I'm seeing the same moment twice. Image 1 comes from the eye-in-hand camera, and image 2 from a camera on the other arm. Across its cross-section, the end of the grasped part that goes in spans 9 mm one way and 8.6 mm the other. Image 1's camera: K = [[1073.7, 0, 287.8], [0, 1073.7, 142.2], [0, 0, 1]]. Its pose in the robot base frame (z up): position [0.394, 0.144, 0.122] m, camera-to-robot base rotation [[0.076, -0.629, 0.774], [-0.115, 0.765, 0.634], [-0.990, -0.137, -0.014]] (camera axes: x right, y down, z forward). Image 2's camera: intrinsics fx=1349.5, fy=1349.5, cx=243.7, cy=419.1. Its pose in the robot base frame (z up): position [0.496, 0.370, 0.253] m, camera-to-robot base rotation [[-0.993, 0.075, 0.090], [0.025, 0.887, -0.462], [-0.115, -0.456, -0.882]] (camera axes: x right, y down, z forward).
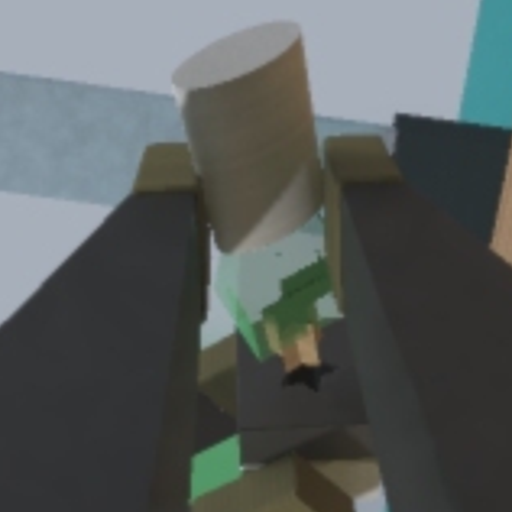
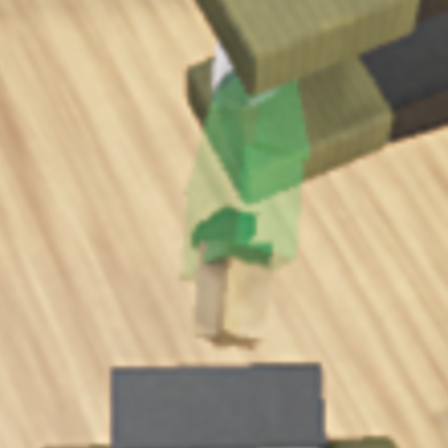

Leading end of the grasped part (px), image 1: [298, 350]
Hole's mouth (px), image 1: [306, 369]
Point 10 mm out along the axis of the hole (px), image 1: [306, 331]
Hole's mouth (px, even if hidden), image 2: [215, 402]
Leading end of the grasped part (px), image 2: [230, 340]
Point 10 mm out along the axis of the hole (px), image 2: [213, 326]
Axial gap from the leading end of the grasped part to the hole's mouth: 7 mm
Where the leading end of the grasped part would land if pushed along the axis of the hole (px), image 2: [232, 397]
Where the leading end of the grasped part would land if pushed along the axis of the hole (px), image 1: [298, 378]

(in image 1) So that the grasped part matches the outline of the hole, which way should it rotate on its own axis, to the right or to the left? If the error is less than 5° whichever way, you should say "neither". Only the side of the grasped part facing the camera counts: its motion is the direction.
Left

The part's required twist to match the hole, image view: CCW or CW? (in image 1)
CW

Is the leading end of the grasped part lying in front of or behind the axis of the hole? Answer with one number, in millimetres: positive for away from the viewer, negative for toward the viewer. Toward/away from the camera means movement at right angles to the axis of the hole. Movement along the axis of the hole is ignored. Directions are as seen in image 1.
-2

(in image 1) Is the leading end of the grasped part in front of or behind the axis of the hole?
In front

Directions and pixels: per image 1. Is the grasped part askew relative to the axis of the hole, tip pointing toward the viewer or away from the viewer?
Away

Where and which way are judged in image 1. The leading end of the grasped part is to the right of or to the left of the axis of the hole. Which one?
Left

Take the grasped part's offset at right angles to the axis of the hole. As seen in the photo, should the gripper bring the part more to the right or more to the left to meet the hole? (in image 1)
It should bring it more to the right.

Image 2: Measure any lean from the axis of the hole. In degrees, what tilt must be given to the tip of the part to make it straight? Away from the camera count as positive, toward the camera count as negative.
-7°
